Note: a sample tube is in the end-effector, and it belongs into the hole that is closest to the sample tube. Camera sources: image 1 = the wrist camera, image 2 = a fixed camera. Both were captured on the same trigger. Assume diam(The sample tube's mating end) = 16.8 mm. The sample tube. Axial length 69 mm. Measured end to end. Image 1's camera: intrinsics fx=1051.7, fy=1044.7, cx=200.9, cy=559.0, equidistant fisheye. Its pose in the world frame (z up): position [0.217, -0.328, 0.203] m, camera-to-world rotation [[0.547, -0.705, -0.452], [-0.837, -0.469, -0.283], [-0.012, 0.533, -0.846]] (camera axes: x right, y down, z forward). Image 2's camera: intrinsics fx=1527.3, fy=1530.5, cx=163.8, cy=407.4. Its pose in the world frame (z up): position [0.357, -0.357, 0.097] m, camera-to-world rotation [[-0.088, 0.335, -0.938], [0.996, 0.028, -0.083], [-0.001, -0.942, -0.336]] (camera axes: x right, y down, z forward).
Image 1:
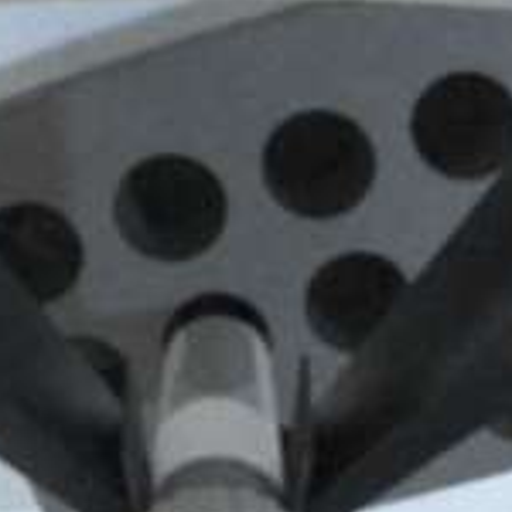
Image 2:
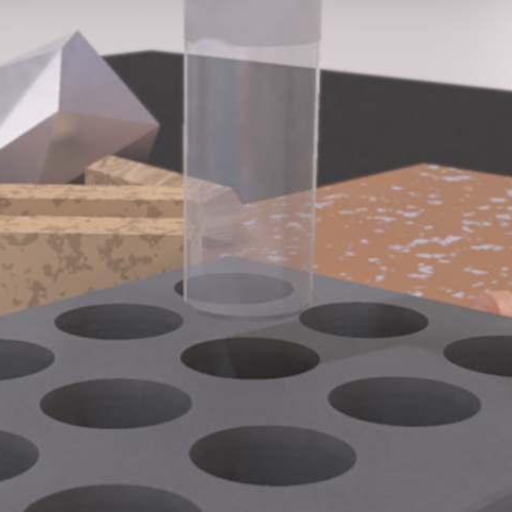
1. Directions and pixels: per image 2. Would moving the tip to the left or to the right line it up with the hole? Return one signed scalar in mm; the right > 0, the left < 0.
0.4

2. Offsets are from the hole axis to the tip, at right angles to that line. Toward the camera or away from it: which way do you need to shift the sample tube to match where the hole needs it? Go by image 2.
Toward

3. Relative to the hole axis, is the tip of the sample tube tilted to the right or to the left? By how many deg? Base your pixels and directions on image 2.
0°

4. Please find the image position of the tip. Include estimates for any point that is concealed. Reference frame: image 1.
(217, 363)

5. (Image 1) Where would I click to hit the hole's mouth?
(217, 343)

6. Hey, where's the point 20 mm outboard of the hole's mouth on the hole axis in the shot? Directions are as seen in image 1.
(217, 389)

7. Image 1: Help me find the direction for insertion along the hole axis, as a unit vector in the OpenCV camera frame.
[0.01, -0.53, 0.85]

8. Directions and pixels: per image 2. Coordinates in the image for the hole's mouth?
(250, 357)

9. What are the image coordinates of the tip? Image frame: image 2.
(247, 305)

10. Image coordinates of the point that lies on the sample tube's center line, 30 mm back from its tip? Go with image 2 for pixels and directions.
(251, 72)

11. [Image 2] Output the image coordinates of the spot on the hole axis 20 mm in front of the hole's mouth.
(252, 207)

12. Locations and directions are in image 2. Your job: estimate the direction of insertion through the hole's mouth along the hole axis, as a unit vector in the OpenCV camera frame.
[0.00, 0.94, 0.34]

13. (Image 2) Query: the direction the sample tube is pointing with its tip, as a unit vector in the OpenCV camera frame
[0.00, 0.94, 0.34]

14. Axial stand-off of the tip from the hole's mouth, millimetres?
6.9 mm

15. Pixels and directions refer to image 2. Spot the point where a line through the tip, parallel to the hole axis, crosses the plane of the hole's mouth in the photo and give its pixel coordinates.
(246, 355)

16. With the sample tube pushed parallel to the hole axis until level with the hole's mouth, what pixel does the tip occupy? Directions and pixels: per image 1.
(216, 348)
